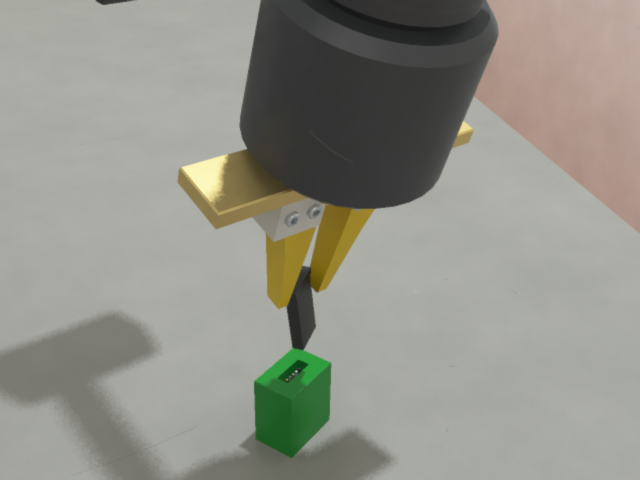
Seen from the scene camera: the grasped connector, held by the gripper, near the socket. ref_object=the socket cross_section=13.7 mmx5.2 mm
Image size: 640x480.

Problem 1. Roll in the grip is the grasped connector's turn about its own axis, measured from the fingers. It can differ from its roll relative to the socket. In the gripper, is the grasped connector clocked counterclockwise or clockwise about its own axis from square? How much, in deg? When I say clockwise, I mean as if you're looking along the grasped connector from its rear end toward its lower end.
counterclockwise, 31°
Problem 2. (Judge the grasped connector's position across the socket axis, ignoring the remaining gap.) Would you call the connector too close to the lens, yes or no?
Yes
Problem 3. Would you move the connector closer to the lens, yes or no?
No
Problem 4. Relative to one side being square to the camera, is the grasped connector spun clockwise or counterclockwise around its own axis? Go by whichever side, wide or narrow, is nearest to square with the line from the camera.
clockwise
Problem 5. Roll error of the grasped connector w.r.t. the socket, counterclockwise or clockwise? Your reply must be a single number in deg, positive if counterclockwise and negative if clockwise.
14
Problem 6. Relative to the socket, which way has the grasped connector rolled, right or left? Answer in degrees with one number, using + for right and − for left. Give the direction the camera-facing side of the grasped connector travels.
14
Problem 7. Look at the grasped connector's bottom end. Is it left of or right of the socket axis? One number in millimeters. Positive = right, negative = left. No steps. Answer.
4.0
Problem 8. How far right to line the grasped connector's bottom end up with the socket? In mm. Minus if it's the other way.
-4.0
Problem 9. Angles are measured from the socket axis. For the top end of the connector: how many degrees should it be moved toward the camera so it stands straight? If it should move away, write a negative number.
-7°
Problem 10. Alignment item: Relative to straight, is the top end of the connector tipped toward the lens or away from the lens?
The top end is tipped 7° toward the lens.
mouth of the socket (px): (293, 371)
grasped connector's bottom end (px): (304, 337)
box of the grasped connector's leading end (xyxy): [291, 324, 316, 351]
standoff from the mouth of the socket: 18.3 mm
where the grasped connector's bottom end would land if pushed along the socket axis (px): (303, 376)
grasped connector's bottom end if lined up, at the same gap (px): (293, 331)
